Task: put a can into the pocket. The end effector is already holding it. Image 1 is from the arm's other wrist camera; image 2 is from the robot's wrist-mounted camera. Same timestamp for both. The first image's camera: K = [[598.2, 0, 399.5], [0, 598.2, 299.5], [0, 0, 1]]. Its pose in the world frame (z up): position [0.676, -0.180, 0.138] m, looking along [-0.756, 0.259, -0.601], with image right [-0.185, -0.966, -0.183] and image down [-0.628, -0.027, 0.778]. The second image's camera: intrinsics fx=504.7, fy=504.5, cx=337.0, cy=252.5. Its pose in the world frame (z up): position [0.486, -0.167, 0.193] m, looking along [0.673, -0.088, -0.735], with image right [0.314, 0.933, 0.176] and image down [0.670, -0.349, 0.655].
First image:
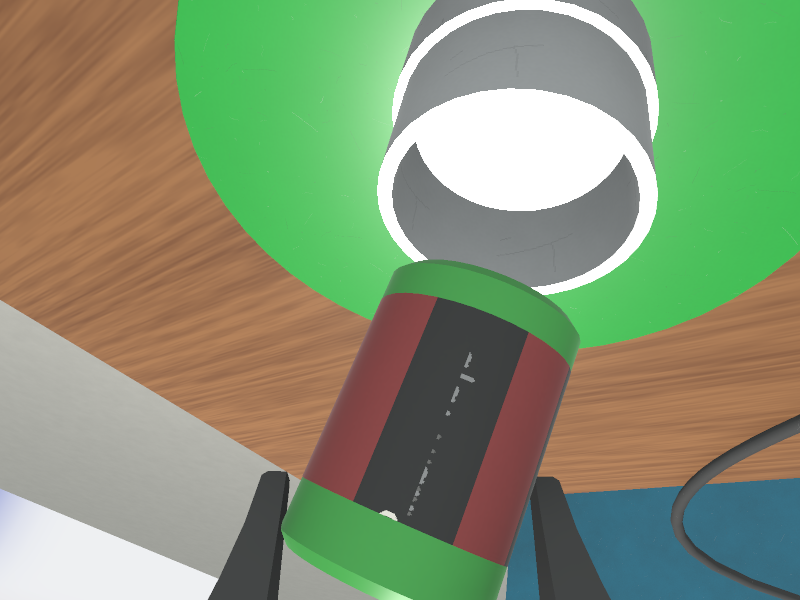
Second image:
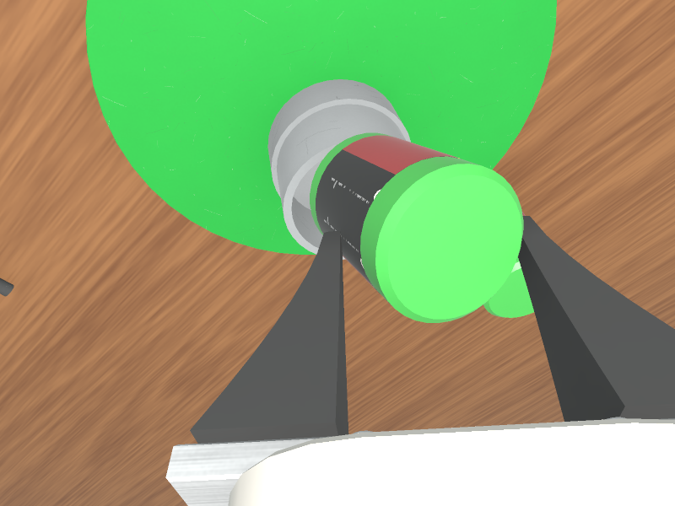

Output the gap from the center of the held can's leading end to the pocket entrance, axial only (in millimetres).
12.8
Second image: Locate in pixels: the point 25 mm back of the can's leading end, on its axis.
(400, 215)
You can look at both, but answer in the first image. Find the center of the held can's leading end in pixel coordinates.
(485, 304)
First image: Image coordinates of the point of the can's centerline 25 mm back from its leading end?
(439, 424)
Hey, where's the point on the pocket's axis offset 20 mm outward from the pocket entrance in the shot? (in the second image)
(368, 241)
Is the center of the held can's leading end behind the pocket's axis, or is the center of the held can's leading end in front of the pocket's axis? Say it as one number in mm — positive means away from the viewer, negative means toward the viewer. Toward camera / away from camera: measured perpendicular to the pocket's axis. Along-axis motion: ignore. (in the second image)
-13.1
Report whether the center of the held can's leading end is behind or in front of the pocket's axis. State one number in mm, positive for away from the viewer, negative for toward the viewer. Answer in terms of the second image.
-13.1
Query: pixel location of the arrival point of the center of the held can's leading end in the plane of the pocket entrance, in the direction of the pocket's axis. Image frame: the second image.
(357, 171)
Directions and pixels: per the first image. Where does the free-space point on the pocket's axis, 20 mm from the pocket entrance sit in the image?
(501, 291)
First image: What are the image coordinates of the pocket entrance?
(510, 210)
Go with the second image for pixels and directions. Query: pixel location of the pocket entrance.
(356, 205)
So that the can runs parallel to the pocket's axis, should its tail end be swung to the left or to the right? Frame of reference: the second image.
left
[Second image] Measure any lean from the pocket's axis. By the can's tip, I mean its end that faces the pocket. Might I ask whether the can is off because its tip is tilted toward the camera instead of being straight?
No
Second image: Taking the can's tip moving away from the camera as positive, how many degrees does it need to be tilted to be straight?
-16°
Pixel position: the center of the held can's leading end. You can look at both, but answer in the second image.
(365, 193)
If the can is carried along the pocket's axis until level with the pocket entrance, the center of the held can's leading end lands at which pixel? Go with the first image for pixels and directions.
(491, 257)
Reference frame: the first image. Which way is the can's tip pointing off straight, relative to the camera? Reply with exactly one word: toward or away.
toward
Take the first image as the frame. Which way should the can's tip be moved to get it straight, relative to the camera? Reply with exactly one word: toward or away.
away
